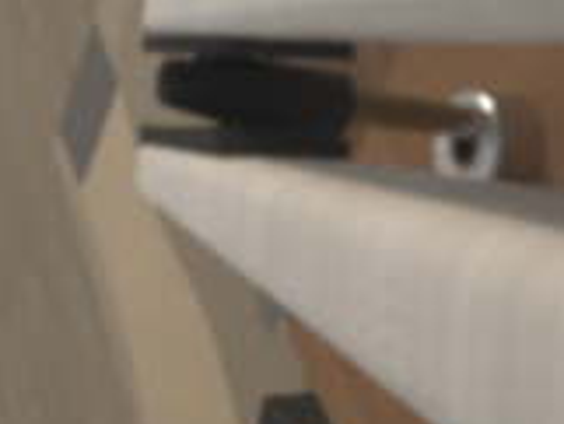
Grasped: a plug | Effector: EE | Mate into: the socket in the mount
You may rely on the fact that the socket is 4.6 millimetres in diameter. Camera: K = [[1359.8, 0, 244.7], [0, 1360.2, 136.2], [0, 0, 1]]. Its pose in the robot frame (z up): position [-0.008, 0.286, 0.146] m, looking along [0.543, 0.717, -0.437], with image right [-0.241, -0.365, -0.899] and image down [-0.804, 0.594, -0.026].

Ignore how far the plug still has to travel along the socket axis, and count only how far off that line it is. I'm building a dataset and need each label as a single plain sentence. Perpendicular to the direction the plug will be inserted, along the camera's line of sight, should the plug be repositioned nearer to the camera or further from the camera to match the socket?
It should be repositioned further from the camera.
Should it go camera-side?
No.
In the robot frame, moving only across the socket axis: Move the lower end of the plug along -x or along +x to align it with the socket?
-x
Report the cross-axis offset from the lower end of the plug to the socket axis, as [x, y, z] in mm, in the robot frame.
[-1.0, 3.1, 0.0]
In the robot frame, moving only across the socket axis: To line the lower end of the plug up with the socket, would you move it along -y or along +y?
+y
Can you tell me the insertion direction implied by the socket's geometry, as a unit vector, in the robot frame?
[0.00, 0.00, -1.00]
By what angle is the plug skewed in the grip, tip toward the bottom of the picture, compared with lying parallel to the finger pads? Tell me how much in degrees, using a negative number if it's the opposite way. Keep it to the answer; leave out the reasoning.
5
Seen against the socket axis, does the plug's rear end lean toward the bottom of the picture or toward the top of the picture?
Up
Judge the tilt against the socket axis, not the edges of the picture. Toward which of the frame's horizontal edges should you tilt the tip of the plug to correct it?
Toward the top edge
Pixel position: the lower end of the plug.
[472, 122]
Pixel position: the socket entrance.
[464, 145]
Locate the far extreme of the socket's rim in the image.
[452, 145]
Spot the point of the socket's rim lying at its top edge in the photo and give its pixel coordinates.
[464, 126]
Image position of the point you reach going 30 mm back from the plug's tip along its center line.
[240, 92]
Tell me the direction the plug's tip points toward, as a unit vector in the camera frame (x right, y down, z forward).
[0.89, 0.10, 0.44]
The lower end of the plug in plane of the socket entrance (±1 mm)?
Yes
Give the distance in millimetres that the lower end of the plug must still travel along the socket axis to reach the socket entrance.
0 mm
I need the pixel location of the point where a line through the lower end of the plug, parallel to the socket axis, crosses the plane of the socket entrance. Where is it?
[474, 122]
